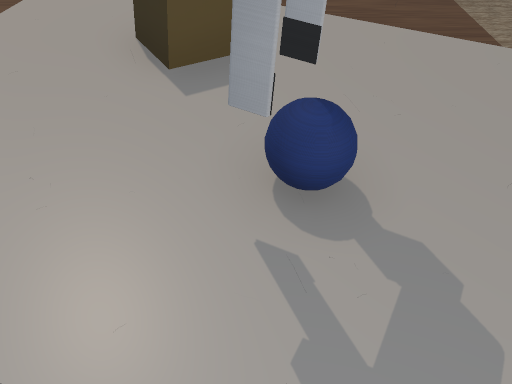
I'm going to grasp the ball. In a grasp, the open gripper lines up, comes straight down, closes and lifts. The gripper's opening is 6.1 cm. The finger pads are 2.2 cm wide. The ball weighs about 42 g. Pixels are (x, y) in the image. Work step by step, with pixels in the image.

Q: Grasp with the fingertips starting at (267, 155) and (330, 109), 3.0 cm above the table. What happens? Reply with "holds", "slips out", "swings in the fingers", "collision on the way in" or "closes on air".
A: Way in: clear.
The fingers overlap it by 2.1 cm from their tips.
Width at the pads: 4.9 cm
Once gripped, the pads press on it about 10° from head-on.
Weight: about 42 g
Center of mass: (310, 144), 0.7 cm horizontally from the middle of where it's gripped
The pads can hold that.
Answer: holds
